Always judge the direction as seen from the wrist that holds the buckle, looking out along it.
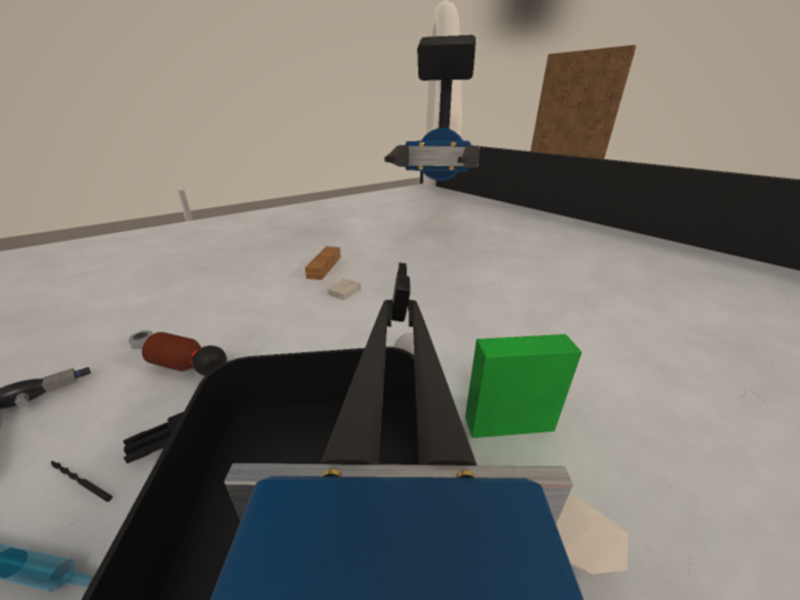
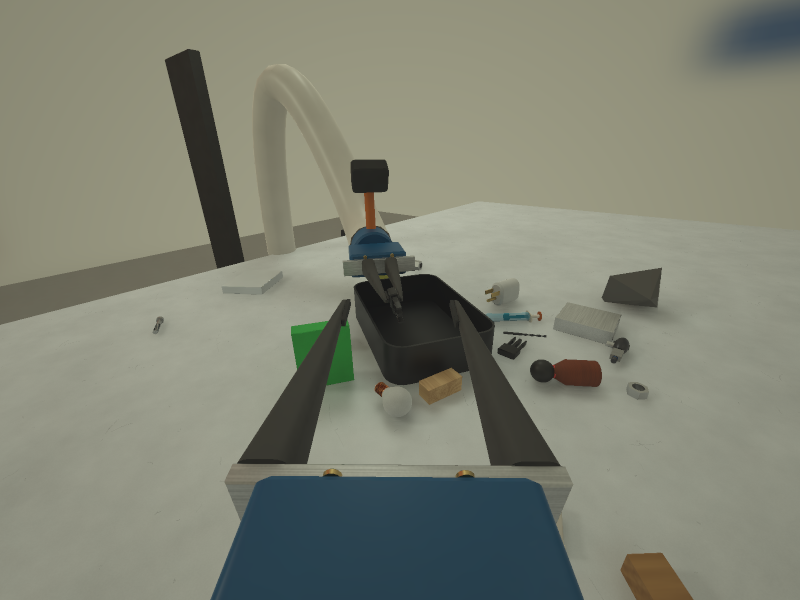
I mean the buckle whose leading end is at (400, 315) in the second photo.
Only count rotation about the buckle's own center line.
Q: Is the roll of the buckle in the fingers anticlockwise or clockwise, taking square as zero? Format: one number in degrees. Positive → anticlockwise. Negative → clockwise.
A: -9
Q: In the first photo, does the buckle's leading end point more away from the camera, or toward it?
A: away
